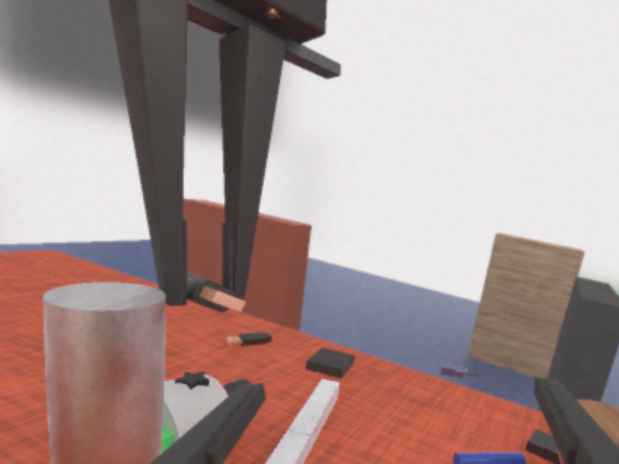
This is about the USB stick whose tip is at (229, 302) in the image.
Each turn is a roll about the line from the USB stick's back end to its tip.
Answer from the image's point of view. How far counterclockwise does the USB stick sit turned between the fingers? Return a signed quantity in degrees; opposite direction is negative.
-26
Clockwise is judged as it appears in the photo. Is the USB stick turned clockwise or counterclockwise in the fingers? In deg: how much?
clockwise, 26°
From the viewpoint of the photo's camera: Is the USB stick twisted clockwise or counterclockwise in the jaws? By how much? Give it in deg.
clockwise, 26°
